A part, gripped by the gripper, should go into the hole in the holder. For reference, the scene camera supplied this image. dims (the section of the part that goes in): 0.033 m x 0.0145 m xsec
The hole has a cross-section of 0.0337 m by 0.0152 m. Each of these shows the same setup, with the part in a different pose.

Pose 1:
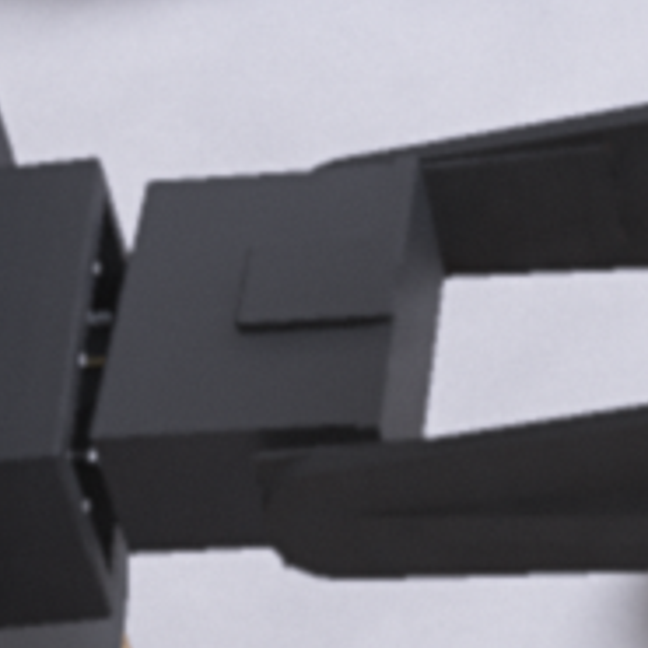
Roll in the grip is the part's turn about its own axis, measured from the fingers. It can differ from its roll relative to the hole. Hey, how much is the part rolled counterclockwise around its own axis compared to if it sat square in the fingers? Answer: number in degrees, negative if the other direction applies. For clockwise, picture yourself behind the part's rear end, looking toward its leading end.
0
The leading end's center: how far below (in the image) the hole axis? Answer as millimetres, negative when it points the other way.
-1
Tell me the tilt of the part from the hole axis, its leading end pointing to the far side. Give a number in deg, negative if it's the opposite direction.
+3

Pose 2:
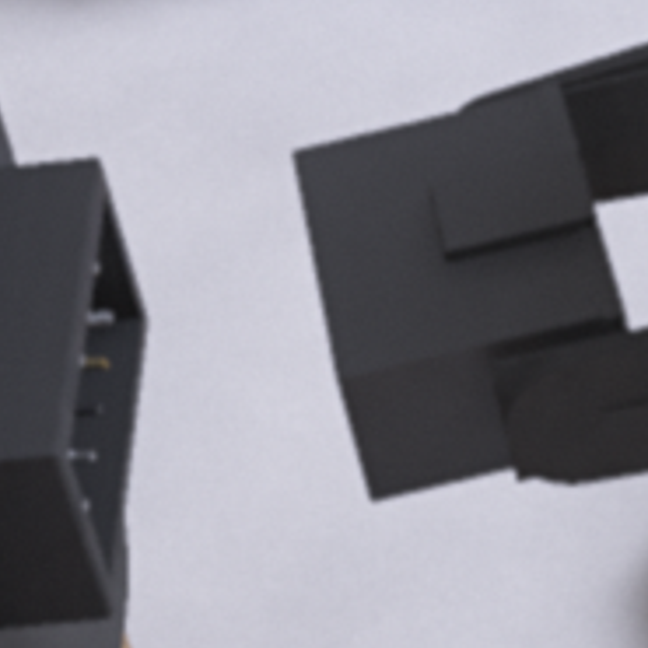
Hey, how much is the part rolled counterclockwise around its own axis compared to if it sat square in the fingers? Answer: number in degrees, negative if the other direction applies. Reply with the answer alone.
0
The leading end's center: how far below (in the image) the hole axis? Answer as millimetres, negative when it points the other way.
-3
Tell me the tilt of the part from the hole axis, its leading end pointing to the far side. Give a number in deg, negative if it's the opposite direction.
-7

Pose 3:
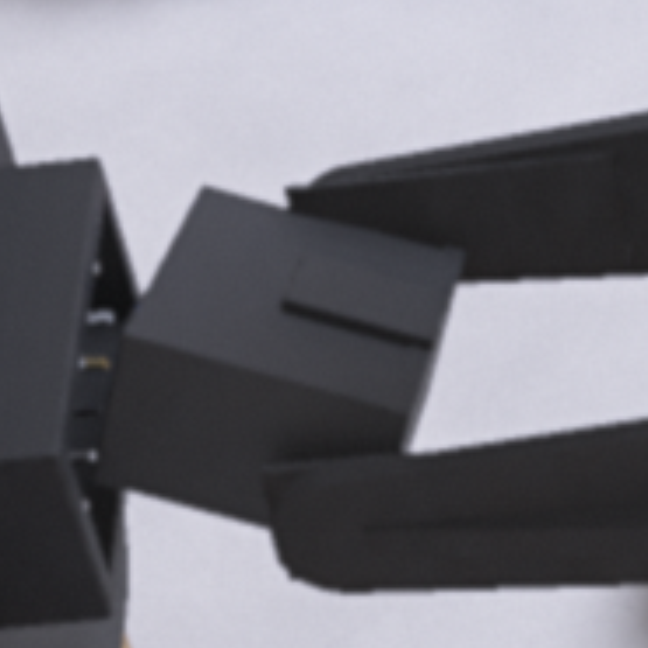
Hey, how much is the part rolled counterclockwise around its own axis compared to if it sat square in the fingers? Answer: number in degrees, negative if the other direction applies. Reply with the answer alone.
-16
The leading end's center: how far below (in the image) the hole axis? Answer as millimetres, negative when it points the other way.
-5
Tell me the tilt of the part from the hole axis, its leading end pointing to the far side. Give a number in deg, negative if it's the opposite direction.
-5

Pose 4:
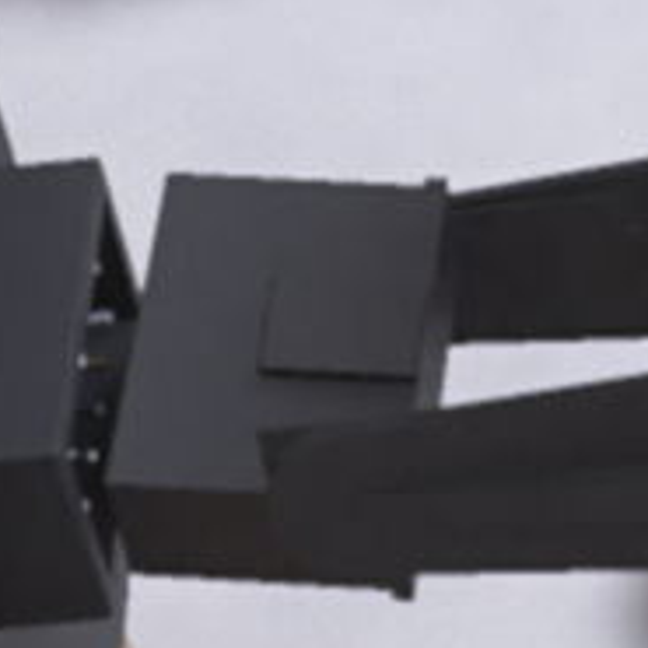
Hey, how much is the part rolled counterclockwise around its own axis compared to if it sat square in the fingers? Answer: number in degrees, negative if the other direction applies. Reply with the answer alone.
+25
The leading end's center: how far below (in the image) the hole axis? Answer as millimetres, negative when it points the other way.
-1
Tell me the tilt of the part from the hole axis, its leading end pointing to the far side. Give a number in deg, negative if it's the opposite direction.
0

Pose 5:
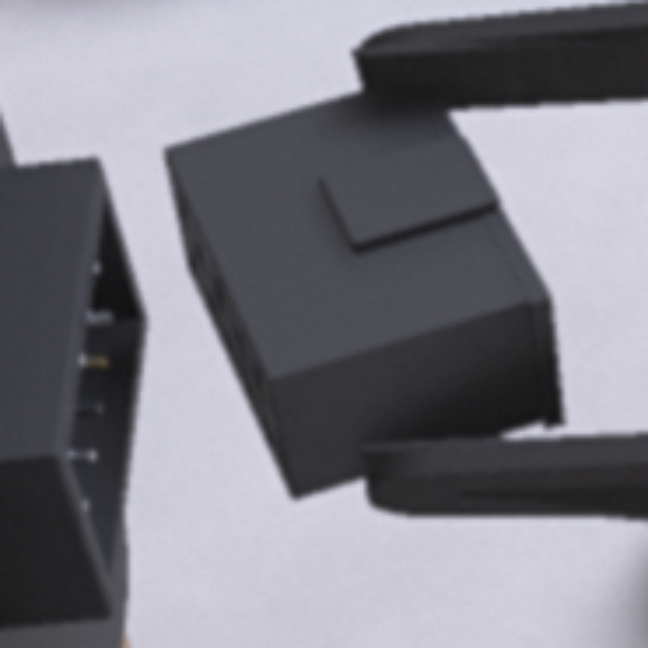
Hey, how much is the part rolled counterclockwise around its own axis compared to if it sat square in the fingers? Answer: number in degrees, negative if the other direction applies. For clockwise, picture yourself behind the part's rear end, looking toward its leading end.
-29
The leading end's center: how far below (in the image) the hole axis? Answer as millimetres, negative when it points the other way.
-4
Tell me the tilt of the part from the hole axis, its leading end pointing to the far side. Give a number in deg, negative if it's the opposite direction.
-17
